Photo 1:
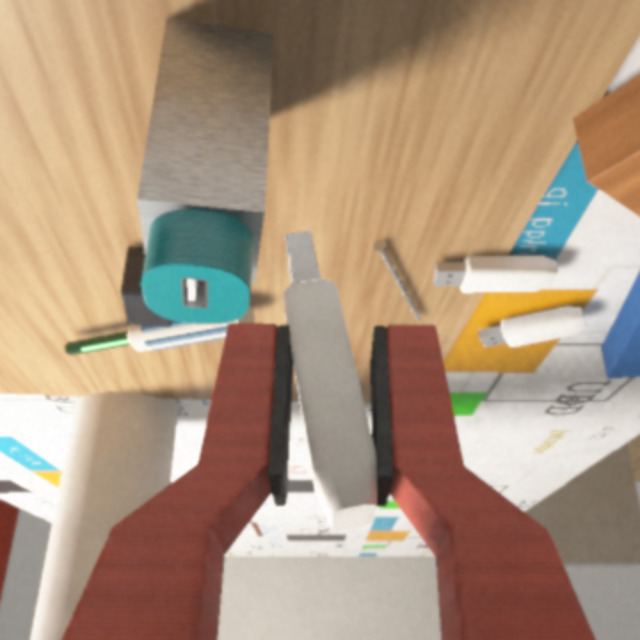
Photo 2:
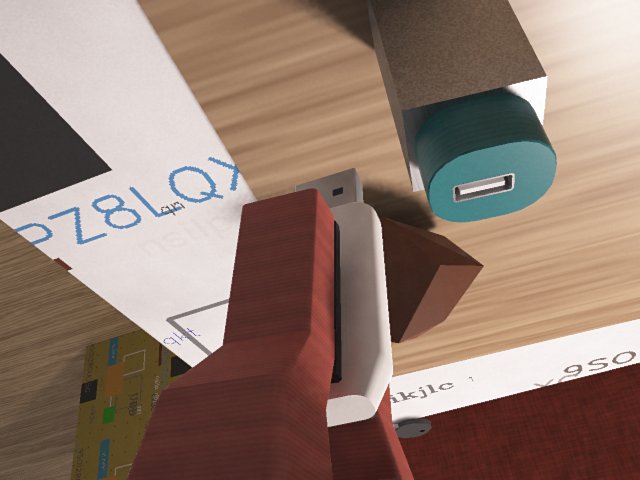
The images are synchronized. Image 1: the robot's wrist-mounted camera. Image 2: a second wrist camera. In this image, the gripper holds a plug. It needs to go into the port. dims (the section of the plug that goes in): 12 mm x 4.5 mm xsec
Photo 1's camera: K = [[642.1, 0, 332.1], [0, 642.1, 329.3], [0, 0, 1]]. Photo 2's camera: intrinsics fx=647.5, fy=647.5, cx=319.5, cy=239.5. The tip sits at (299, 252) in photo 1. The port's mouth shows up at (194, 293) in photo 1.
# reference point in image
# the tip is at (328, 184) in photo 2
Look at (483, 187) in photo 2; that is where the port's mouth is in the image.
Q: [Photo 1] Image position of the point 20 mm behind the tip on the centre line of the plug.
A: (318, 347)

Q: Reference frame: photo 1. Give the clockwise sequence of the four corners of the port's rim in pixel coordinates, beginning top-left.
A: (183, 278), (205, 280), (205, 307), (185, 305)

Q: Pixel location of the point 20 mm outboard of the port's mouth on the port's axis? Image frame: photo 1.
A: (186, 376)

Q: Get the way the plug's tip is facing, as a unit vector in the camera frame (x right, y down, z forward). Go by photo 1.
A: [-0.19, -0.85, 0.49]

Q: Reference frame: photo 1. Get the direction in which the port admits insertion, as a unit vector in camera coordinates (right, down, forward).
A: [-0.01, -0.90, 0.45]

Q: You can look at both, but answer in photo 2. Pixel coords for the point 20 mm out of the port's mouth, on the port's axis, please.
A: (510, 263)

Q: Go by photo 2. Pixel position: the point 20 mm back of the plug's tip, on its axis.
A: (328, 261)

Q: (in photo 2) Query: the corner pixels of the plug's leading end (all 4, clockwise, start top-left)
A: (294, 185), (354, 166), (362, 184), (303, 202)

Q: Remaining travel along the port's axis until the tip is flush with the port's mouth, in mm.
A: 7 mm

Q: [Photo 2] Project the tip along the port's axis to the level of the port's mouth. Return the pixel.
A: (324, 158)

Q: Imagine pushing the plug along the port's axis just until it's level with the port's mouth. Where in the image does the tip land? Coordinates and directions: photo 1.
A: (300, 220)

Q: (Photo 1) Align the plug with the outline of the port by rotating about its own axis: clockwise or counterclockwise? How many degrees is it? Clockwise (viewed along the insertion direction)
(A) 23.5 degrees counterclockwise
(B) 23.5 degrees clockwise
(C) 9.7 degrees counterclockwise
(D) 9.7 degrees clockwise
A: D

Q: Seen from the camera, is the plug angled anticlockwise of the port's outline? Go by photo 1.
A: Yes

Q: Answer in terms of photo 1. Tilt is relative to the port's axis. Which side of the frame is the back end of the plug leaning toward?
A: Right

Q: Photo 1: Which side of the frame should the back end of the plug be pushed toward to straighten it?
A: Left

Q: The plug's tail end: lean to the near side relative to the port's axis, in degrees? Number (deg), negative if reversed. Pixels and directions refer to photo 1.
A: 5.2

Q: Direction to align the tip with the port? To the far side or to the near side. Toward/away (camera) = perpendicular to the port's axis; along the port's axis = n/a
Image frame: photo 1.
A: Far side

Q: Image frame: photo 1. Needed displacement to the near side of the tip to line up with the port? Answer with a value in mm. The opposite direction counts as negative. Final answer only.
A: -31

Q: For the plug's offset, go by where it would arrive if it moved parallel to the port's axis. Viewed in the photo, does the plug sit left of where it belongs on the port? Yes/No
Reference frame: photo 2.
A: Yes
